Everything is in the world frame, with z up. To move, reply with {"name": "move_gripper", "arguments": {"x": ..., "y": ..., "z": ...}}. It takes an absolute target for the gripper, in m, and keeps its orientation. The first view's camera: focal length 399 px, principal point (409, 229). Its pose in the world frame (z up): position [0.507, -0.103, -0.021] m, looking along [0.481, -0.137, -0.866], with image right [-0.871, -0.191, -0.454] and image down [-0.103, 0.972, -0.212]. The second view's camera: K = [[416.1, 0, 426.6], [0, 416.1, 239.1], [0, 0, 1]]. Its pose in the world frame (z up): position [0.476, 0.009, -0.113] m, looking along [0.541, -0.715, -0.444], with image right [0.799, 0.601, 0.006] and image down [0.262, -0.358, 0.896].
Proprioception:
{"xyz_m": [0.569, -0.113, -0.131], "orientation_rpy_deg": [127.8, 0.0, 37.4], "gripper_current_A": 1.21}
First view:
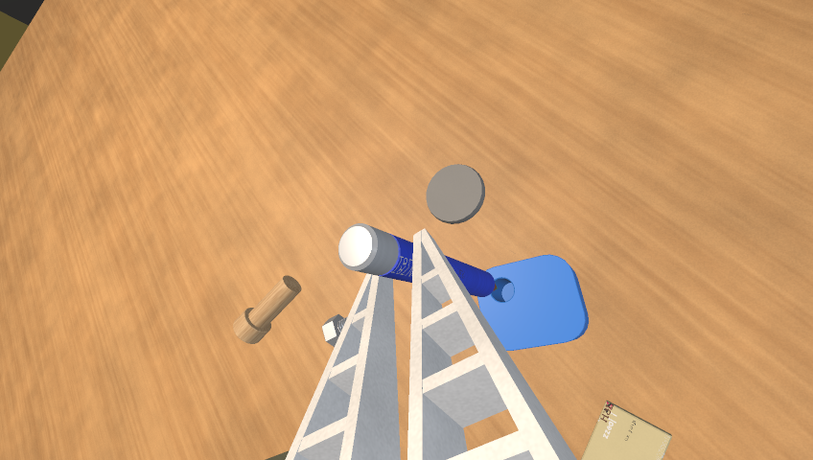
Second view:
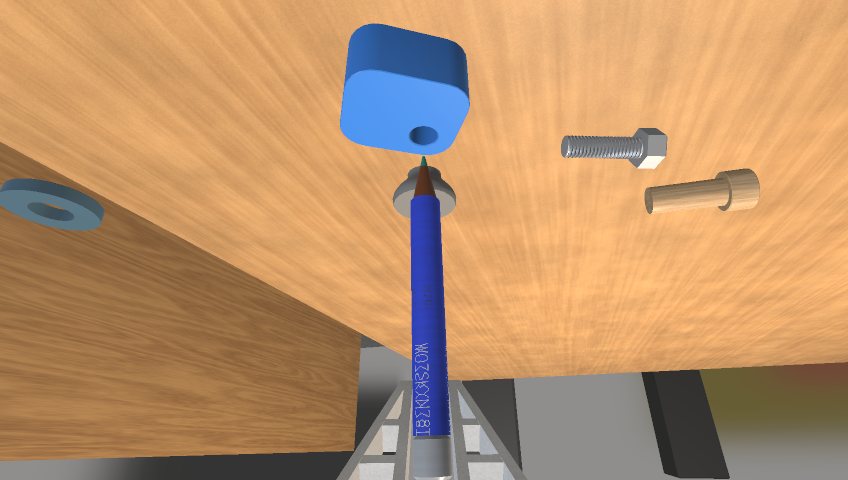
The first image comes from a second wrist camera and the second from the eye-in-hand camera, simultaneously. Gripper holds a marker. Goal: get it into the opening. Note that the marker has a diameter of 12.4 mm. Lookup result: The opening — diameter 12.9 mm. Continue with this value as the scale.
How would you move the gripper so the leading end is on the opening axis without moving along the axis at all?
{"name": "move_gripper", "arguments": {"x": 0.569, "y": -0.113, "z": -0.131}}

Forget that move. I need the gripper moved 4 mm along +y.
{"name": "move_gripper", "arguments": {"x": 0.569, "y": -0.109, "z": -0.131}}
